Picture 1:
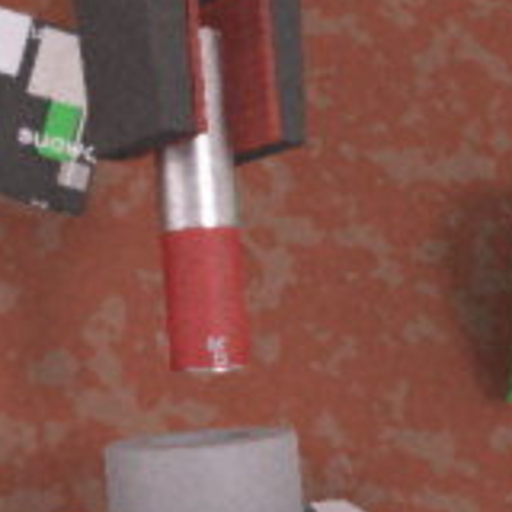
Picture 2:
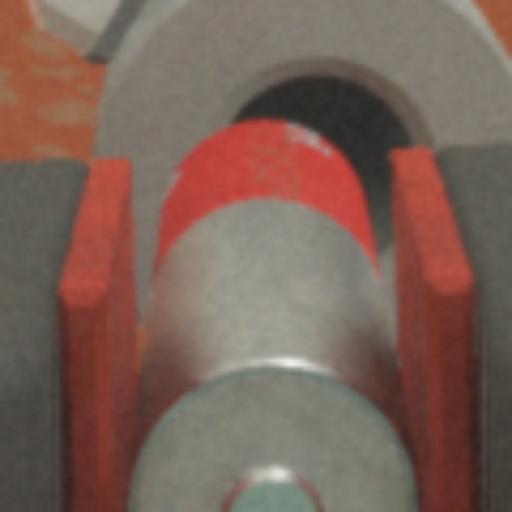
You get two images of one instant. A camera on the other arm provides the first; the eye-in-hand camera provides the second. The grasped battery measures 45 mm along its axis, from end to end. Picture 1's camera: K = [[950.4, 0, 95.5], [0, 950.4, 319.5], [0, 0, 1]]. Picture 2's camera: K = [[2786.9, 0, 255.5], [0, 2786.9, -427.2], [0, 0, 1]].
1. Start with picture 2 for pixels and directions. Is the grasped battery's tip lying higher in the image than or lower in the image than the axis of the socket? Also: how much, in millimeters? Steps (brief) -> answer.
Tip at (263, 222), socket at (317, 180)
Gap along the axis ≈ 8.5 mm
Pushed straight in, it lands at (260, 186)
Its miss has a component of 5.0 px down in the image
Scale that way ≈ 18.63 px/mm
Offset = 5.0 / 18.63 = 0.3 mm
=> lower, 0.3 mm
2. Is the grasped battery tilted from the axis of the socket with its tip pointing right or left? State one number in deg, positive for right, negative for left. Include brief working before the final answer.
Tip at (263, 222)
30 mm back along its center line: (269, 394)
If it were straight, that would be at (280, 394)
The difference has a component of 11.1 px left
At about 25.06 px/mm, that's 11.1 / 25.06 = 0.4 mm
Its back end leans asin(0.4 / 30) = 1° that way, so its tip points right
=> 1
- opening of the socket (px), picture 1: (198, 437)
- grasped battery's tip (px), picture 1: (210, 369)
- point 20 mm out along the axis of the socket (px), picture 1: (185, 283)
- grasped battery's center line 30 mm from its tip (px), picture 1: (192, 143)
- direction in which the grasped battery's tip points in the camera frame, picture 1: [0.07, 1.00, -0.05]
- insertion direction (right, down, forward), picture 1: [0.09, 1.00, -0.04]
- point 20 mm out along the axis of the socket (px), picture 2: (335, 272)
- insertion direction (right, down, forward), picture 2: [-0.02, 0.00, 1.00]
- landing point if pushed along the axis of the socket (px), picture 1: (216, 434)
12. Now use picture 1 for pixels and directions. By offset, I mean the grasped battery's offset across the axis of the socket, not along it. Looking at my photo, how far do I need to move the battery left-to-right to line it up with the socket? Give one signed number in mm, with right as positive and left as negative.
-2.3 mm
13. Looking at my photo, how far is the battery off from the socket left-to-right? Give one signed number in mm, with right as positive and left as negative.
+2.3 mm
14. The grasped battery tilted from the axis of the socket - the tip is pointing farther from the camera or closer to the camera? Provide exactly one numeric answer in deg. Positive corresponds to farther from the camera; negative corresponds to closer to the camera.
-1
